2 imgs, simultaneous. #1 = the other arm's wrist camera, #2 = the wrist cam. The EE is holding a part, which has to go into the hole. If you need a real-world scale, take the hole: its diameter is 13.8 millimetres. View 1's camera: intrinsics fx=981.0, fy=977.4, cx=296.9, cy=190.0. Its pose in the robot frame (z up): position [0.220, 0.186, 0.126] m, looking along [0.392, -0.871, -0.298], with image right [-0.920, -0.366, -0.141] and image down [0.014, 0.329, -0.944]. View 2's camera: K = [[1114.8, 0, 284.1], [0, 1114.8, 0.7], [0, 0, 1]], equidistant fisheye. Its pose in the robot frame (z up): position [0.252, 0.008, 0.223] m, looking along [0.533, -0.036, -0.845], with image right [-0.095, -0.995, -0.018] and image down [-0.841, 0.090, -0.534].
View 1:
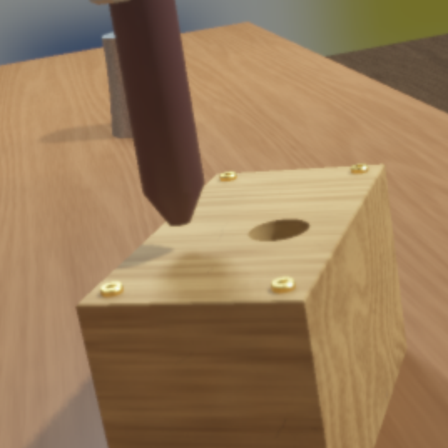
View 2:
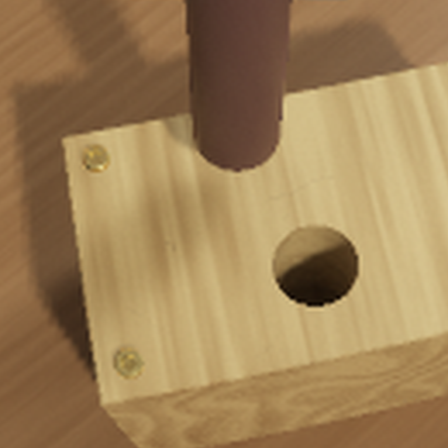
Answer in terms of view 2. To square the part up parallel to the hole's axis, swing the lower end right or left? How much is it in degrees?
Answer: right, 4 degrees

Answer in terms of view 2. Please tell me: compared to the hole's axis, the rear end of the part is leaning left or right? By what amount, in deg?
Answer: right, 4 degrees

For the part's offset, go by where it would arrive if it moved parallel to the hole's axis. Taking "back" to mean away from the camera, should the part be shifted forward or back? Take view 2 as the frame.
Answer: forward

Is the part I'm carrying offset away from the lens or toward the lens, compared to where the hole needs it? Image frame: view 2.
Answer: It's offset away from the lens.

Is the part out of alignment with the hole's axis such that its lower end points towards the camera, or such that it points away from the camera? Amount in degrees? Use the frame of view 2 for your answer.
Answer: towards, 1 degree

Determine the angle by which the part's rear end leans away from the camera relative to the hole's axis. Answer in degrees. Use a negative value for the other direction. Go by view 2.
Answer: 1
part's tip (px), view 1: (180, 223)
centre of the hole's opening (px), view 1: (278, 229)
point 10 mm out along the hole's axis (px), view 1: (272, 187)
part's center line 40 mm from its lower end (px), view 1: (148, 40)
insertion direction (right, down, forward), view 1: [0.14, 0.94, 0.30]
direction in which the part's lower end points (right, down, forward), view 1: [0.14, 0.96, 0.23]
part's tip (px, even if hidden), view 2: (236, 154)
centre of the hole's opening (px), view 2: (315, 265)
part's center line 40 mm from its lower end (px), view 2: (238, 20)
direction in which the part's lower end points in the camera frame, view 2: [-0.04, 0.55, 0.83]
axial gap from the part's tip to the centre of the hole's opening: 5.7 mm
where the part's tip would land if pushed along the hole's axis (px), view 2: (238, 169)
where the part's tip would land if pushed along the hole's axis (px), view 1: (184, 247)
